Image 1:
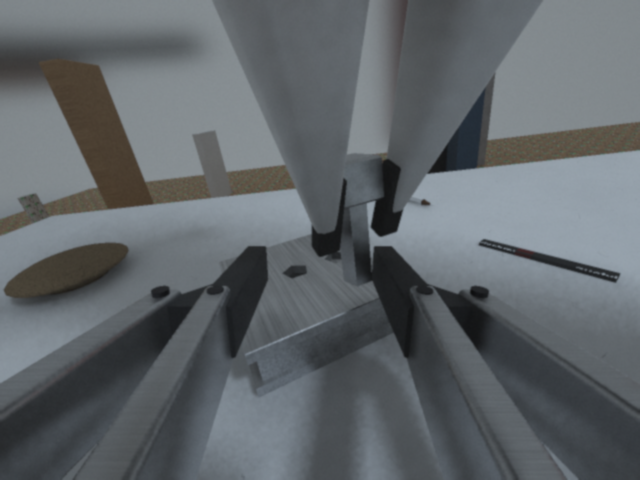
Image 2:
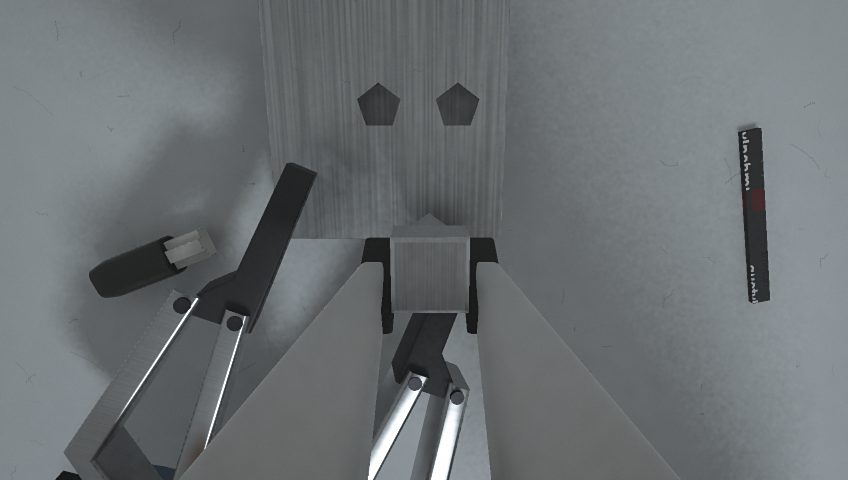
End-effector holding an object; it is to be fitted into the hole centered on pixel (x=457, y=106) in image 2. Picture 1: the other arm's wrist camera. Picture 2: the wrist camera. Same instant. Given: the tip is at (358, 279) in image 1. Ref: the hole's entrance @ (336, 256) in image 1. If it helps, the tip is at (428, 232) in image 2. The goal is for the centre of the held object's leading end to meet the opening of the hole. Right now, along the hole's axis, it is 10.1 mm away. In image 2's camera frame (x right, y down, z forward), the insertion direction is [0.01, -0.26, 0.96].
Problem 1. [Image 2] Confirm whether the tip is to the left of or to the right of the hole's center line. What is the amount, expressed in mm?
left, 9.5 mm

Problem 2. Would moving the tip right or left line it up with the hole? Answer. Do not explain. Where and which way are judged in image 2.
right

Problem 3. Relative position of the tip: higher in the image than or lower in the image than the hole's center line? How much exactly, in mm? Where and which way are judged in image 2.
lower, 40.6 mm

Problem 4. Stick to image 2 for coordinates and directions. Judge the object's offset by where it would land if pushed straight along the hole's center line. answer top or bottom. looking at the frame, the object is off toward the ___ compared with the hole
bottom

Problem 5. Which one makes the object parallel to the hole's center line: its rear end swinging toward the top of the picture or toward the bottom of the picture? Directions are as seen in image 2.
down

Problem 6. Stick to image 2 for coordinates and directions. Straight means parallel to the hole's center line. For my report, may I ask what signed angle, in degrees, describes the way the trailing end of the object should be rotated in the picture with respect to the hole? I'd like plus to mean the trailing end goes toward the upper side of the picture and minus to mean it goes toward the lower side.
-2°

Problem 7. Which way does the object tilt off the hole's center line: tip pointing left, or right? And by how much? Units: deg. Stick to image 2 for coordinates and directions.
left, 1°
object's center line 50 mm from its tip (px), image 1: (347, 164)
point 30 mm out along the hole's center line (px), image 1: (331, 209)
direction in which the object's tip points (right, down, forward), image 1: [0.13, 0.91, 0.38]
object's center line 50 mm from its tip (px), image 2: (430, 273)
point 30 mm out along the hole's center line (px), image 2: (462, 105)
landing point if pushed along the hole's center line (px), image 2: (429, 225)
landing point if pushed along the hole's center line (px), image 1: (359, 297)

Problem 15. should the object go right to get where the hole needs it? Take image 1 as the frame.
no

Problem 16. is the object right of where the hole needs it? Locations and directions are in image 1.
yes
